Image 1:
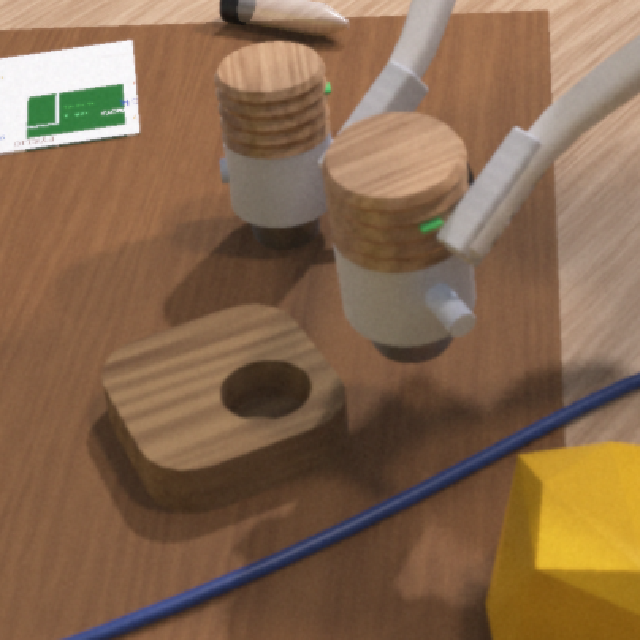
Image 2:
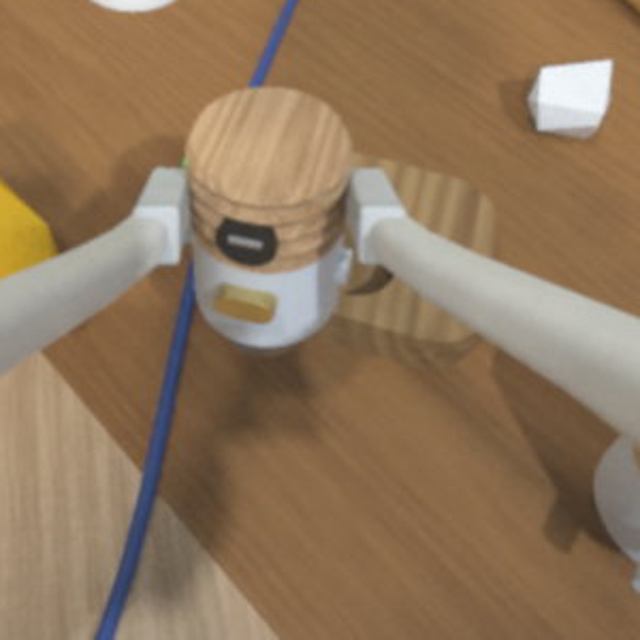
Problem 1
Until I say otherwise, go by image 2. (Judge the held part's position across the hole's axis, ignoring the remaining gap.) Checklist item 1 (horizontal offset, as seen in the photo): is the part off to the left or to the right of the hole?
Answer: Left
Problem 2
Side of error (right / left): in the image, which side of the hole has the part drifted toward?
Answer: Left
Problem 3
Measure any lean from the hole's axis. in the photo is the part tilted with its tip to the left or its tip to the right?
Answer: right
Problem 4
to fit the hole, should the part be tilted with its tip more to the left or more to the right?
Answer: left
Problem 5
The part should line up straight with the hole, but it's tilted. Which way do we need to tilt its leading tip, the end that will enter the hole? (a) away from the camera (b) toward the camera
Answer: a
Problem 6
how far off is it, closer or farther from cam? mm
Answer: closer, 25.6 mm
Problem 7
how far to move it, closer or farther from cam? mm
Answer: farther, 25.6 mm
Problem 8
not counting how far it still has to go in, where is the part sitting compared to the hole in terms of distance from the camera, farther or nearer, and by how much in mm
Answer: nearer, 25.6 mm
